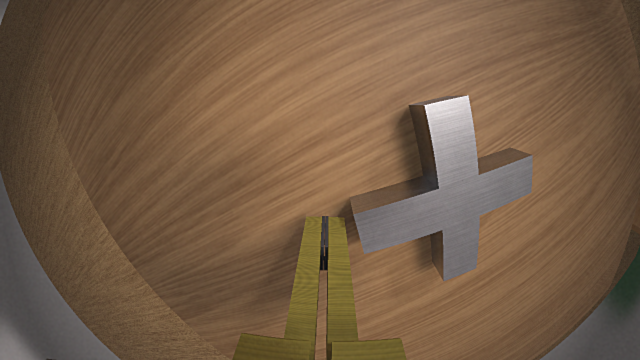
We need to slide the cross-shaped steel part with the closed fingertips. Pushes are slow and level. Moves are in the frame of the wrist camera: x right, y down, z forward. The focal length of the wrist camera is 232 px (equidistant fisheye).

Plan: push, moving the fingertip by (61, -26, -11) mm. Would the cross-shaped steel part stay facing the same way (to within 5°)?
No

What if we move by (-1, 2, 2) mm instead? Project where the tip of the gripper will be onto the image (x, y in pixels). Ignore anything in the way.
(323, 229)
